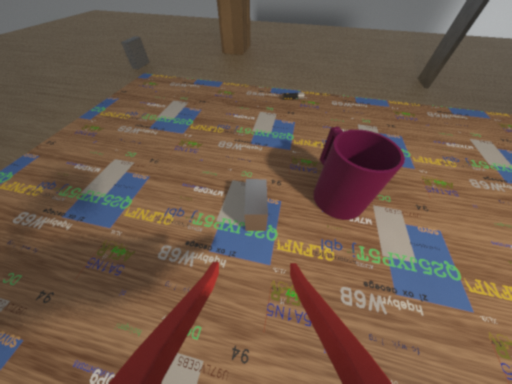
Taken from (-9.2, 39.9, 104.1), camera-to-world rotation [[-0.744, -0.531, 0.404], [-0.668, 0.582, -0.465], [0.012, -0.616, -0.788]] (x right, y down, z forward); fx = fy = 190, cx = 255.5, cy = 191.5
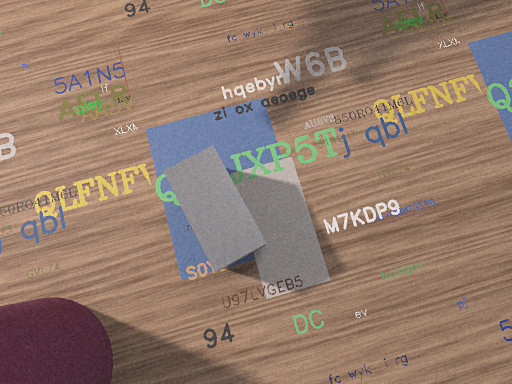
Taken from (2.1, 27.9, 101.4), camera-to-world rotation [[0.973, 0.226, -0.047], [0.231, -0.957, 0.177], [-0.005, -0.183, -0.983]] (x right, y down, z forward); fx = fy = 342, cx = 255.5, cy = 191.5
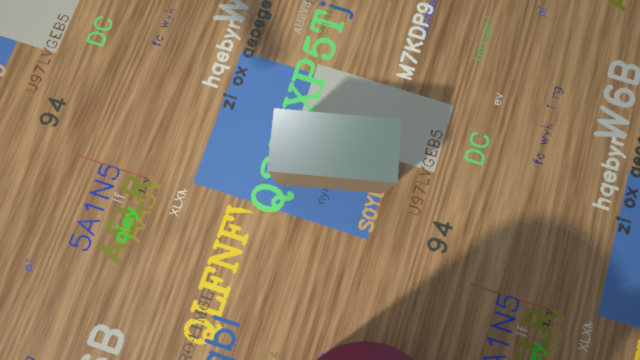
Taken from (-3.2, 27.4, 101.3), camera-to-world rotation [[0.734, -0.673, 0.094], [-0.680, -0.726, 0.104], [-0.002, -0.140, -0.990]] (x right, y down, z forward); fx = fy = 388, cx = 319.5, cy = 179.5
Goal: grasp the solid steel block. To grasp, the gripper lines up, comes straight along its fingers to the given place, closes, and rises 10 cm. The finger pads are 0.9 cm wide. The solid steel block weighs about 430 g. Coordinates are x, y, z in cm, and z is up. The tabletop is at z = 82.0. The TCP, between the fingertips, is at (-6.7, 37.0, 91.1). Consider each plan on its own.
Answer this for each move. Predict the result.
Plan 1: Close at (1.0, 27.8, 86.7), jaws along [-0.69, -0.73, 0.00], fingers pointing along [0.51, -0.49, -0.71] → The fingers miss it, and close on air.
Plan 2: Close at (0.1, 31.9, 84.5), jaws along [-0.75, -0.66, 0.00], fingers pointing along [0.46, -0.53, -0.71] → A finger hits the solid steel block on the way in.
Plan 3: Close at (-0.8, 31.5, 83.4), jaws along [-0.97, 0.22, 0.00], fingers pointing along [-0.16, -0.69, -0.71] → It slips out as the fingers close.
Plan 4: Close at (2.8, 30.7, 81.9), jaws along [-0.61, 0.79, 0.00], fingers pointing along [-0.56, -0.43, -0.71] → A finger hits the table on the way in.
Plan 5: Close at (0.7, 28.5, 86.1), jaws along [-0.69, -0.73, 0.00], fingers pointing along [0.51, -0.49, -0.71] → It's held firmly, and lifts cleanly.
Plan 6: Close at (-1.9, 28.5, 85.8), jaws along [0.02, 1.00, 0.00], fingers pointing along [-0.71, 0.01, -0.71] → A finger hits the solid steel block on the way in.
